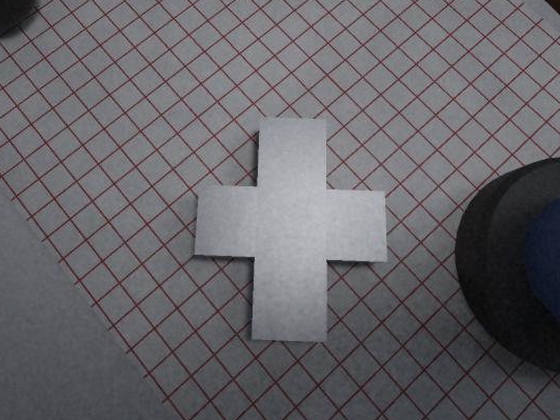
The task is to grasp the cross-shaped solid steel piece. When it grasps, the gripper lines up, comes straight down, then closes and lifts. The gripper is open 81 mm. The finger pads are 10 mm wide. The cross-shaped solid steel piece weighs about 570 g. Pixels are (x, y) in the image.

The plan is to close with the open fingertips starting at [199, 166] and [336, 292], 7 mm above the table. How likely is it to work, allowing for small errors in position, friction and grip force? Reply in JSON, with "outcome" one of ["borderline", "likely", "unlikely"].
{"outcome": "likely"}
